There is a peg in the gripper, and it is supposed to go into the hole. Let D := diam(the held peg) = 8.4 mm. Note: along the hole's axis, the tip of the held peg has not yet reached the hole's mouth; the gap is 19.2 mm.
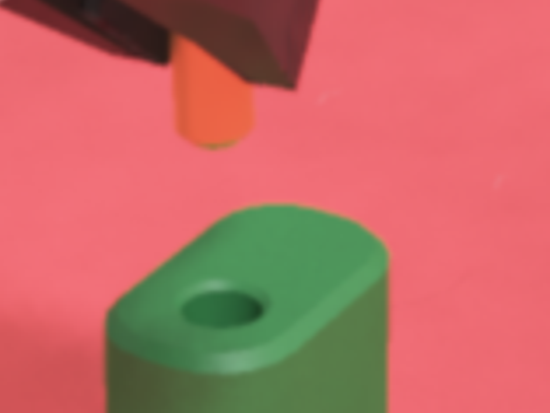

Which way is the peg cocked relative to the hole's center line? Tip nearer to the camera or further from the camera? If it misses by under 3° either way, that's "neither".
neither
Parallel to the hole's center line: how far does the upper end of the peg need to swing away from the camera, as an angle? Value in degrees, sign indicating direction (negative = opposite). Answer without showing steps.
-1
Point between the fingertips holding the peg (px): (222, 19)
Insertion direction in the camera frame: [0.00, 0.93, 0.36]
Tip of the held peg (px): (215, 137)
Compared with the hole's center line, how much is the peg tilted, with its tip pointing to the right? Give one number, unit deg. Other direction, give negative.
2
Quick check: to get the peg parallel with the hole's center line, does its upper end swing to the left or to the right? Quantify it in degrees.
2° right
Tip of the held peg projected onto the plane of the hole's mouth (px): (217, 301)
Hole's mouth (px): (222, 303)
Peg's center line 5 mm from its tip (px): (213, 94)
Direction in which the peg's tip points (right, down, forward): [0.03, 0.94, 0.34]
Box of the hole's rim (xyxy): [181, 283, 262, 324]
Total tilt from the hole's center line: 2°
